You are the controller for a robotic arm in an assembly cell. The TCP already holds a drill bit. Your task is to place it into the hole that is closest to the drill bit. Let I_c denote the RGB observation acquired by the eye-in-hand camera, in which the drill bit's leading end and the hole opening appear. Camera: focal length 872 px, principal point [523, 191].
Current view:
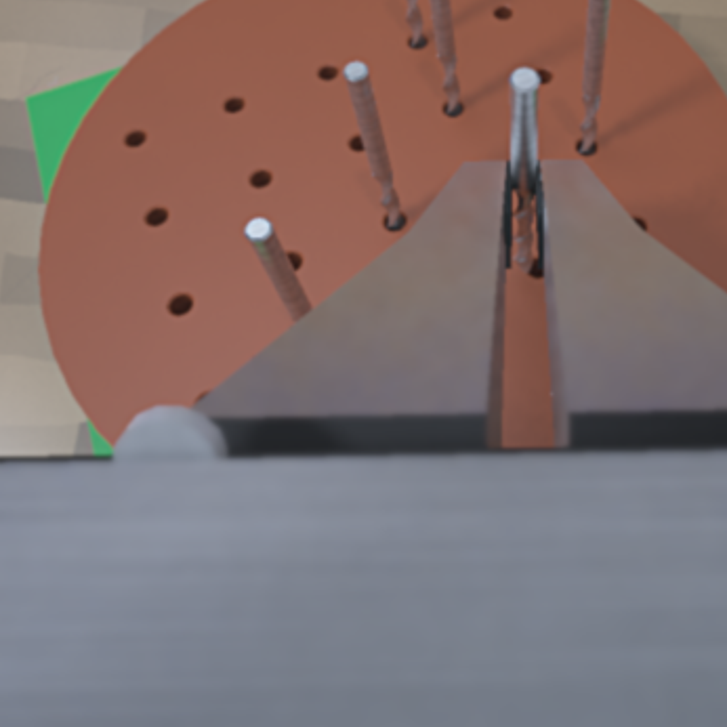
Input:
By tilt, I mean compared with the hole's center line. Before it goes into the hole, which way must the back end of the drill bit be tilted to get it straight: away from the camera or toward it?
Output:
The back end must be tilted 5° away from the camera.

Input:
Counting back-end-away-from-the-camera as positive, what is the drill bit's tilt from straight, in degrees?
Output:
-5 degrees

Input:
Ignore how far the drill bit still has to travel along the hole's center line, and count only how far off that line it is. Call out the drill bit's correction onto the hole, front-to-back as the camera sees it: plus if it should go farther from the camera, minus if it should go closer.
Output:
+1.3 mm

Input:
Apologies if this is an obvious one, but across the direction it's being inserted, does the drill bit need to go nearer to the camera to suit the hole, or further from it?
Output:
further

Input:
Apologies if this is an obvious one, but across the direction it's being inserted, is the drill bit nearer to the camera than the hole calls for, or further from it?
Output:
nearer

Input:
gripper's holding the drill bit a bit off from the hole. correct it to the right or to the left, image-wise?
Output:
to the right

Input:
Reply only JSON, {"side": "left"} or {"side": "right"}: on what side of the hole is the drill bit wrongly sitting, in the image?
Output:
{"side": "left"}

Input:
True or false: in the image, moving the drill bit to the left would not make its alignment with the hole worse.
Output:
False
